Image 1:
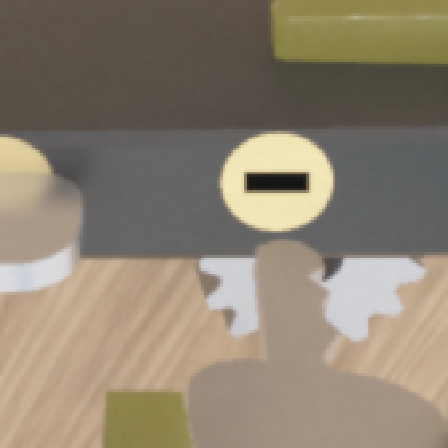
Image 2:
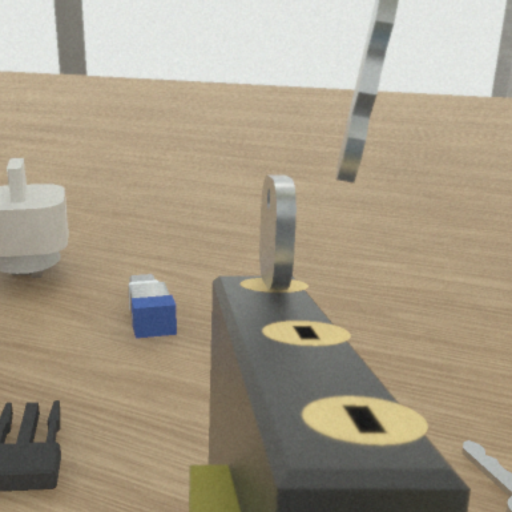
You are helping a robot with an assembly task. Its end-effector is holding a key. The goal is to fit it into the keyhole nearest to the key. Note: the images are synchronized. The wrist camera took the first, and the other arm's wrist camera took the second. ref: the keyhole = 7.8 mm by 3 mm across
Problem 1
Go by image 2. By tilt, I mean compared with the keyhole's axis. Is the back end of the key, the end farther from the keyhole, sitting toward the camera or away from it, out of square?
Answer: Away from it
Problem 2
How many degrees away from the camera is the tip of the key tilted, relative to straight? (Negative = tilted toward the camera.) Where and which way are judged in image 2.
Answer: -3°
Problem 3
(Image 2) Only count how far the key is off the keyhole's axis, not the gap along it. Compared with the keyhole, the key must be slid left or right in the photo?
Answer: Left
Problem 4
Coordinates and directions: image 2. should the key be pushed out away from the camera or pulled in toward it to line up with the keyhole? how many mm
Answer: pulled in toward the camera, 1.1 mm
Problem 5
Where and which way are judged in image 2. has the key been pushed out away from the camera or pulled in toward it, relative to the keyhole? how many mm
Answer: pushed out away from the camera, 1.1 mm
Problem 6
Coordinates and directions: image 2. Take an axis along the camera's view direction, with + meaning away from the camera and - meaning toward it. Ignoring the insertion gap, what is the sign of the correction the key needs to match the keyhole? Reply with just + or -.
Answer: -
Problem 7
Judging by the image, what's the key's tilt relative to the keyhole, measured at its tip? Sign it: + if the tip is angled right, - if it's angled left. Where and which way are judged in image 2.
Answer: -9°
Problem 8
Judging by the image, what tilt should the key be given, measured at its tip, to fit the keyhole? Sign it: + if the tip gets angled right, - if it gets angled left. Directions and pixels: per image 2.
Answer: 9°
